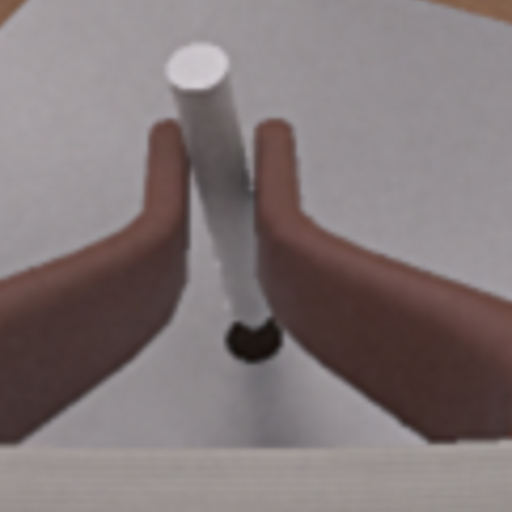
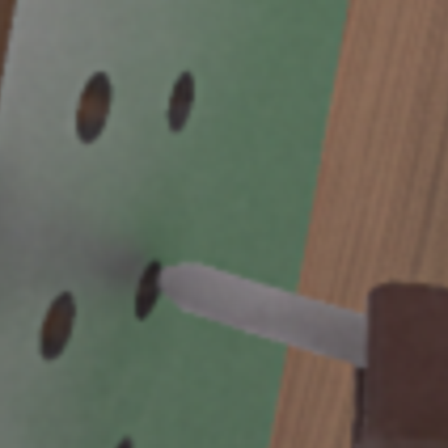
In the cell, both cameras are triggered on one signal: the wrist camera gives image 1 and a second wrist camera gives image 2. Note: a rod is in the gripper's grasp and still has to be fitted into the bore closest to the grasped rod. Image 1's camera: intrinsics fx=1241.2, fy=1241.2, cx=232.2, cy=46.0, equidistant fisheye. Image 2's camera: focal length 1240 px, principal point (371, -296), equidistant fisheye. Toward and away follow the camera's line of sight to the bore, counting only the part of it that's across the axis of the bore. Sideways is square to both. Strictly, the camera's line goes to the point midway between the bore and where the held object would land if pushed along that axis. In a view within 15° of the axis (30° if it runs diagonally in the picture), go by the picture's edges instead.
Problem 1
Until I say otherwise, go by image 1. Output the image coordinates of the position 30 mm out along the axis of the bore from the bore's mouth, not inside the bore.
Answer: (226, 174)
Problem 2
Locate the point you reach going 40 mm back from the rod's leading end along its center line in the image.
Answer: (207, 111)
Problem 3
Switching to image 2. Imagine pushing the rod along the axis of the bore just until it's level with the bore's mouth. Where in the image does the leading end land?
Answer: (158, 276)
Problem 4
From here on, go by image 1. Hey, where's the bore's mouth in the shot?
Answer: (254, 338)
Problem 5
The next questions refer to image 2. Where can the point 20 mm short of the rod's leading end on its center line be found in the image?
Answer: (325, 329)
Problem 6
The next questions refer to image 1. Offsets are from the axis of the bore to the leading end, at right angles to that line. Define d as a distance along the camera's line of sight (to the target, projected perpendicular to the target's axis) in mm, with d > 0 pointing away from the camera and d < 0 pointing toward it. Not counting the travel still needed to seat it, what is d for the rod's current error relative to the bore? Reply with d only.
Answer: 2.7
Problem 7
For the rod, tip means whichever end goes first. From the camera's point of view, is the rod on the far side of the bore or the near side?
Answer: The far side
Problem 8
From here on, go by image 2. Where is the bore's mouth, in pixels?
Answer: (148, 290)
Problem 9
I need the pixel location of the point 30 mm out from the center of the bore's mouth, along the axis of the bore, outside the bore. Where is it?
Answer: (407, 354)
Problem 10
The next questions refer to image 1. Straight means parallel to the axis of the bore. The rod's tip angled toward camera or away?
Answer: away
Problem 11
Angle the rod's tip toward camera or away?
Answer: toward
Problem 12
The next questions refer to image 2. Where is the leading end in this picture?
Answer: (164, 278)
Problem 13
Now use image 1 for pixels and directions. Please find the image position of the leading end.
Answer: (254, 316)
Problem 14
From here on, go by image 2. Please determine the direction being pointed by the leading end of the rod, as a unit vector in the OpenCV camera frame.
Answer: [-0.93, -0.11, 0.36]
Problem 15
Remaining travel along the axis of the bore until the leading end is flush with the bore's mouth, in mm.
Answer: 0.7 mm
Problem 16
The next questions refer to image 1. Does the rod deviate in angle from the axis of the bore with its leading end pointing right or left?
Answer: right
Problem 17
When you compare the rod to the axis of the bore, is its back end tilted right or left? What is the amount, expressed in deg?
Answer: left, 2 degrees
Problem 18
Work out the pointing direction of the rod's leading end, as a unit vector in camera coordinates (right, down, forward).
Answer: [0.13, 0.67, 0.73]
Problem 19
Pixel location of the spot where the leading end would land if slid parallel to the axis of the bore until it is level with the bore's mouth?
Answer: (254, 320)
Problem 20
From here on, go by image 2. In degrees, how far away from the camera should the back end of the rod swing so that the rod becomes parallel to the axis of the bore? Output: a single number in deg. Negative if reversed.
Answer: +5
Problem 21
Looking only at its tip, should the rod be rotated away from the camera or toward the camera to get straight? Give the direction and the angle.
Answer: Toward the camera, 5°
